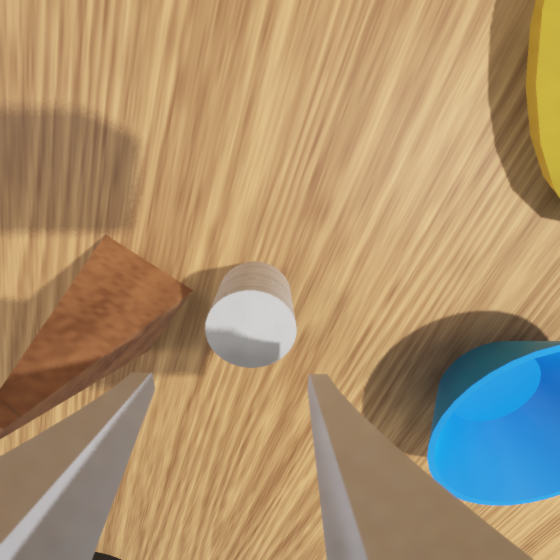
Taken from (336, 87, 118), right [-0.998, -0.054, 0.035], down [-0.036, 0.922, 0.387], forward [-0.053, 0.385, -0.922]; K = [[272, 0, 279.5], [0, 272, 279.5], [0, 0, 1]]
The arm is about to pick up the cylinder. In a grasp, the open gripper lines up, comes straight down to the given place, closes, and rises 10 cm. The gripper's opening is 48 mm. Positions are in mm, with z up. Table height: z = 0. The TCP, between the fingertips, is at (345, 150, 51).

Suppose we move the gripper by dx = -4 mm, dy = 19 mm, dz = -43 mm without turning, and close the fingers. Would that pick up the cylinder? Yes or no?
No
